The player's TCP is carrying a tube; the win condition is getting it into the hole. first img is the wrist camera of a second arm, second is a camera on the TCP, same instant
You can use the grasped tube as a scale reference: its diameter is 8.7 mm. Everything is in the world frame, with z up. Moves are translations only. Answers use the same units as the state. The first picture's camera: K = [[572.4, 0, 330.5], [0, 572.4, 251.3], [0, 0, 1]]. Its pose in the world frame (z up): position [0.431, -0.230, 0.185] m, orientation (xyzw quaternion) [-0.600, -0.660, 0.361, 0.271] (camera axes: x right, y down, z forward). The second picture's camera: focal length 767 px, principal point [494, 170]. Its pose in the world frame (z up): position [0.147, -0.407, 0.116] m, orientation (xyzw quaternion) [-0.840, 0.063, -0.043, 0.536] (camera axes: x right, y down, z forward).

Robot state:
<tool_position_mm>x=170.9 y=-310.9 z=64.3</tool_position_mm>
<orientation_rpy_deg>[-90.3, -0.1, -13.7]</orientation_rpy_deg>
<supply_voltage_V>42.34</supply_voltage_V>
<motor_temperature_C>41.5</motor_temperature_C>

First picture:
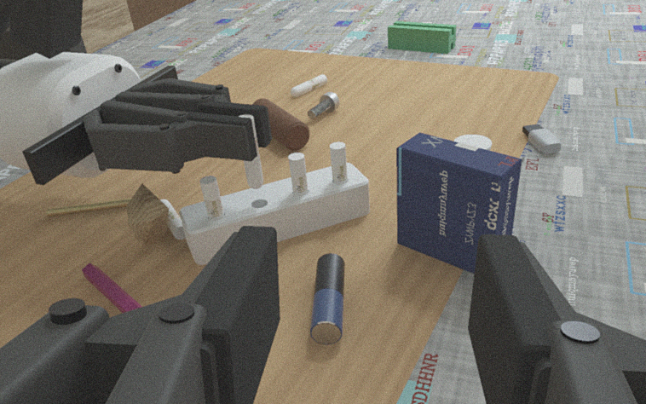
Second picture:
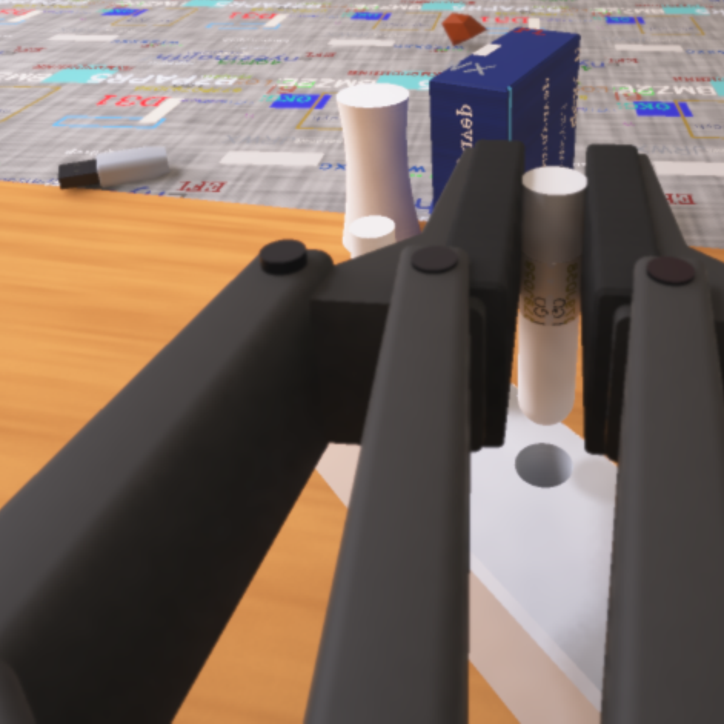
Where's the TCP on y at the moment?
-310.9
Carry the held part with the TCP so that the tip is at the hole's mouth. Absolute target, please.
x=171.0 y=-310.8 z=54.4
